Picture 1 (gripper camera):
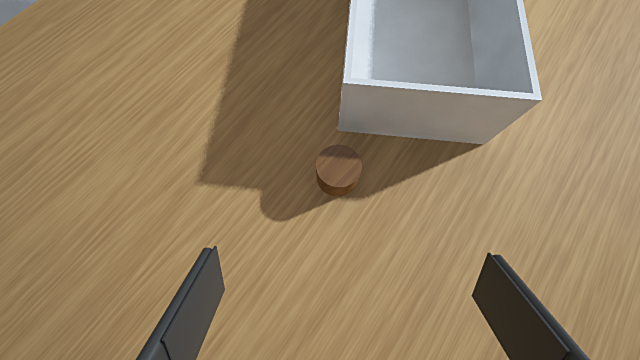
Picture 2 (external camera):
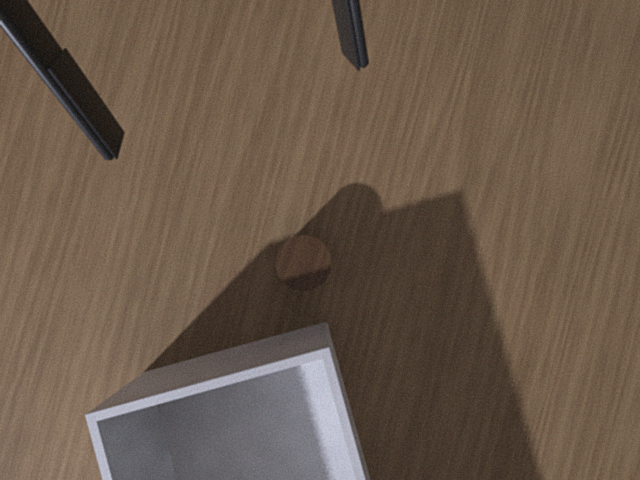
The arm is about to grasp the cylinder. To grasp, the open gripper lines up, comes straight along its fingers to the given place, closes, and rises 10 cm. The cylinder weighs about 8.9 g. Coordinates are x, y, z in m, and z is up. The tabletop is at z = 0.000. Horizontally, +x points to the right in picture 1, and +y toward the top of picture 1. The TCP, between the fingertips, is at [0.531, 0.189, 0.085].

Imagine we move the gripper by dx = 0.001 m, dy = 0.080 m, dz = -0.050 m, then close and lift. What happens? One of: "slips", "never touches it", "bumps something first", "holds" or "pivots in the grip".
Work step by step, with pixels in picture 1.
Open fingertips: [267, 132] and [409, 135]
Their height above the table: 0.035 m
Way in: clear.
Between the pads: nothing. They close 0.008 m short of it.
Answer: never touches it

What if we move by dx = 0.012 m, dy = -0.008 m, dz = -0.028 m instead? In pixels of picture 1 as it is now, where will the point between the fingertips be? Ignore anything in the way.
[372, 292]

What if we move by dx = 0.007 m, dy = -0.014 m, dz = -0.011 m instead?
[366, 312]

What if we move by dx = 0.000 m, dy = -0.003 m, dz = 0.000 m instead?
[349, 279]

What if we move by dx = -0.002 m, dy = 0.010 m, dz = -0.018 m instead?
[340, 246]
